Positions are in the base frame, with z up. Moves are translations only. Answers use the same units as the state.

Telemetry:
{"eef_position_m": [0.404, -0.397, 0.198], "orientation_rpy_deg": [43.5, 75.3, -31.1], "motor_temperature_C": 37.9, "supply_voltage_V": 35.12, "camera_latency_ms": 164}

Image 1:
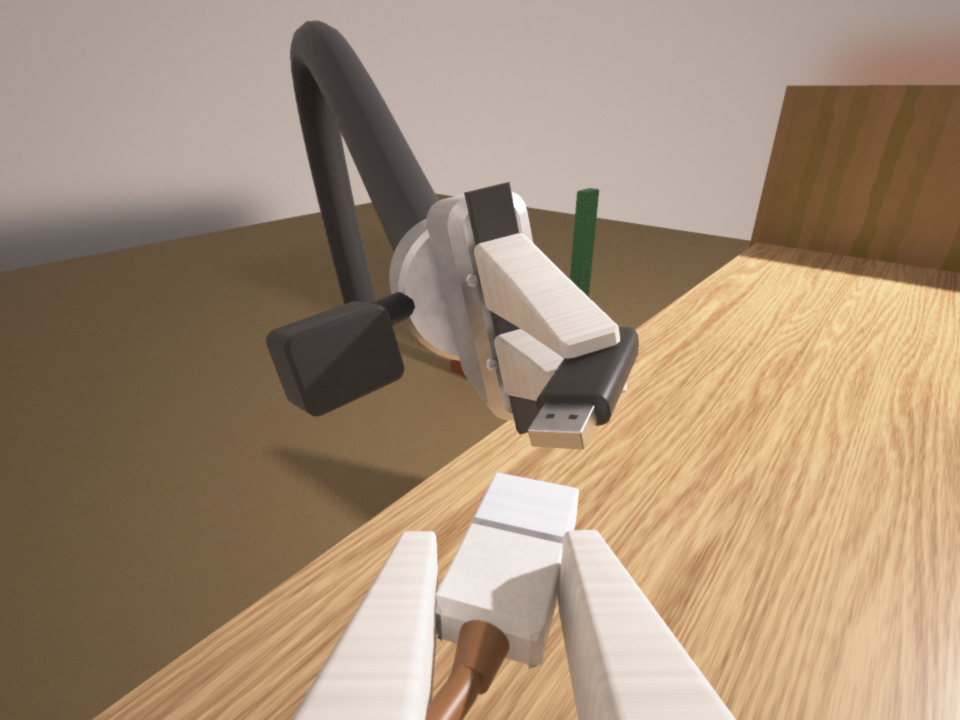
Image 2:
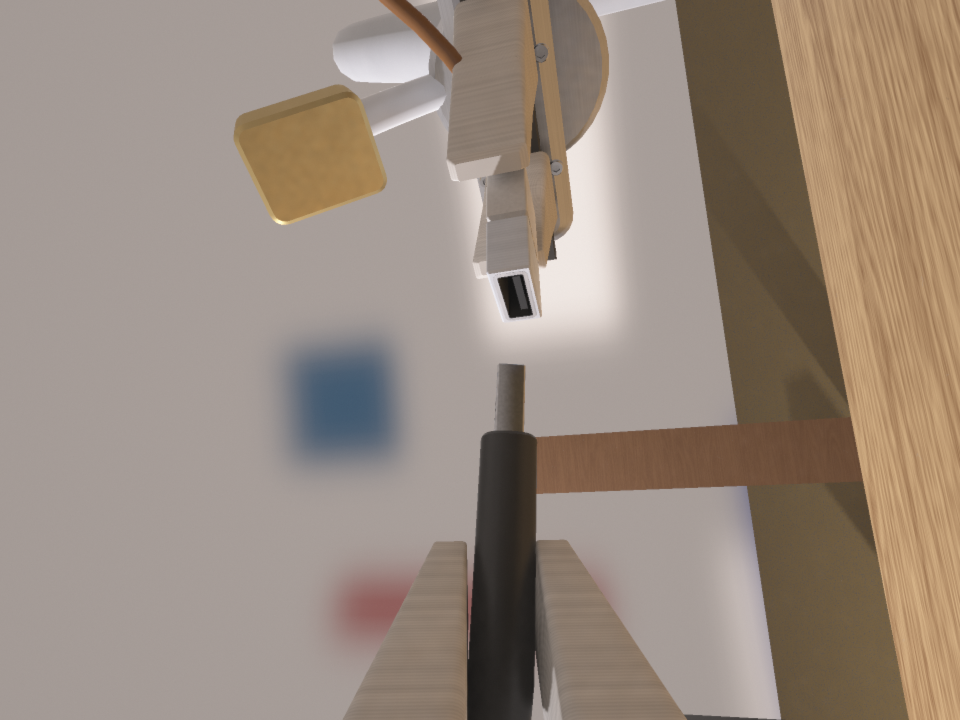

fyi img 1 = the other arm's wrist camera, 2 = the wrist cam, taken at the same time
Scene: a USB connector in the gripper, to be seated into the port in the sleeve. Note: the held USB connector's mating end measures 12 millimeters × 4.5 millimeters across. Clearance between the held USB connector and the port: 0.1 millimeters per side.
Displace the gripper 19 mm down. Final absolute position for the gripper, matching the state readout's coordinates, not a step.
[0.404, -0.397, 0.179]
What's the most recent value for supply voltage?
35.12 V
